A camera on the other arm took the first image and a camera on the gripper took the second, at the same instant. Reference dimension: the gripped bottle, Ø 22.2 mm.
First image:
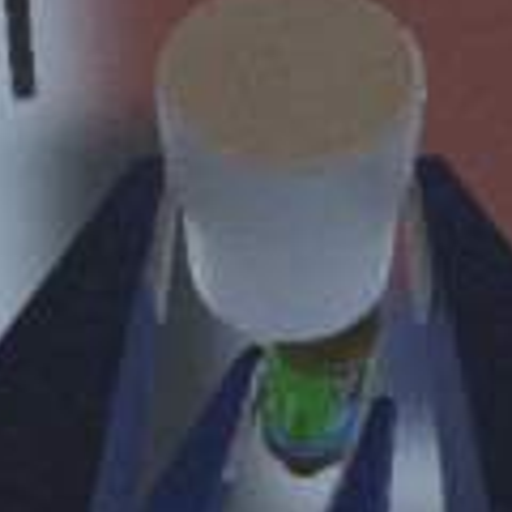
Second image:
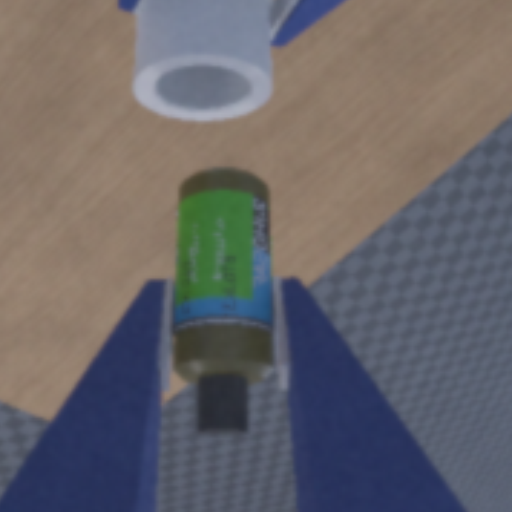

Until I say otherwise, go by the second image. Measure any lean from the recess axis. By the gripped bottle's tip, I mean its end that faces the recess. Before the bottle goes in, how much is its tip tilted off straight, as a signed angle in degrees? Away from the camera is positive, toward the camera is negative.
+6°

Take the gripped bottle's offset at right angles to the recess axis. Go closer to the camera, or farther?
Closer.

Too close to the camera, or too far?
Too far.

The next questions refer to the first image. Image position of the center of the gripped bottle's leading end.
[326, 309]

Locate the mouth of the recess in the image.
[290, 254]

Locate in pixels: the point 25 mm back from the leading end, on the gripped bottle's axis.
[316, 379]

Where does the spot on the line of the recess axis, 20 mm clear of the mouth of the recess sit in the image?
[290, 313]

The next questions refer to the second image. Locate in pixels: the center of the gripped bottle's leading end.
[224, 184]

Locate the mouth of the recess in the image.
[202, 90]

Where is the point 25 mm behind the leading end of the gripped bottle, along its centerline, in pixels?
[223, 281]

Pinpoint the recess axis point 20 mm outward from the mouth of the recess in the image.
[202, 164]

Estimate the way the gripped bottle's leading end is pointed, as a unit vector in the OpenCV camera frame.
[0.00, -0.93, 0.37]

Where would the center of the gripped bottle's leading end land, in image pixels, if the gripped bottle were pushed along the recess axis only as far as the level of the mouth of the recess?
[223, 100]

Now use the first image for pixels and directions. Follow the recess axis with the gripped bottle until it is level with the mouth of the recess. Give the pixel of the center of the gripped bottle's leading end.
[330, 241]

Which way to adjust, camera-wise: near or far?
Near.

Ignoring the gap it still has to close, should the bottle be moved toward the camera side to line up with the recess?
Yes
